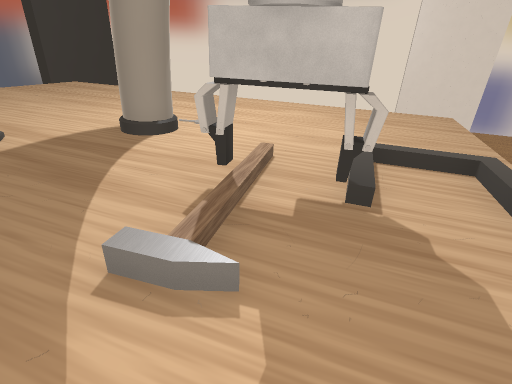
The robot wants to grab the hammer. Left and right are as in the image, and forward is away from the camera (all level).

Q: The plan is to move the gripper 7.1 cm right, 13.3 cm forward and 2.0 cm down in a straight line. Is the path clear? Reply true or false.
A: false
